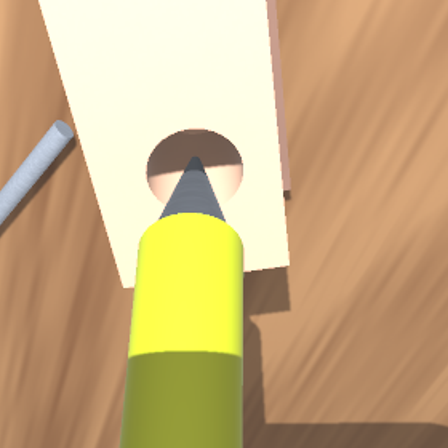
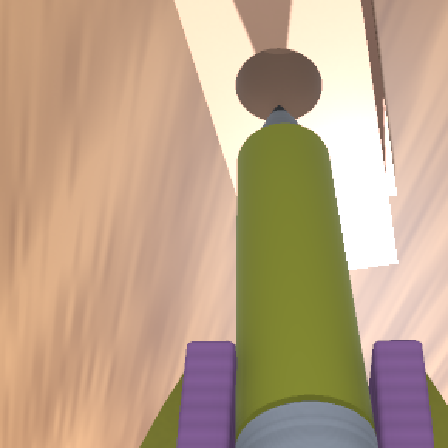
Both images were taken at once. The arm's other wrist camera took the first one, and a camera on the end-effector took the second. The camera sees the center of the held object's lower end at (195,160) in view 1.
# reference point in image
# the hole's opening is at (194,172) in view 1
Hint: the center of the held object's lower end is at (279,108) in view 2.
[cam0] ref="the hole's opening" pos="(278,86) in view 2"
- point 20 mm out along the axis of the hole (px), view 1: (195,243)
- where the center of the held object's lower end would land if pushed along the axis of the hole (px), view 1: (195,153)
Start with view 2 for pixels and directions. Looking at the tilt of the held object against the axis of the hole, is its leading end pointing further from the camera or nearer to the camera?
further
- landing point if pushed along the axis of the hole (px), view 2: (279,103)
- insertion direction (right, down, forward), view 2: [0.00, -0.72, 0.69]
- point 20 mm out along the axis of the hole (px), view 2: (278,147)
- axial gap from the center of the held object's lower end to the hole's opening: 2 mm
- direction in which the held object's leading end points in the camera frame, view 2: [-0.04, -0.62, 0.78]
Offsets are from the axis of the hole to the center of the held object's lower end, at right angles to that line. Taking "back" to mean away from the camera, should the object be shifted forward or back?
forward
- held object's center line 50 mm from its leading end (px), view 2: (291,258)
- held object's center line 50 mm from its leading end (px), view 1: (183,395)
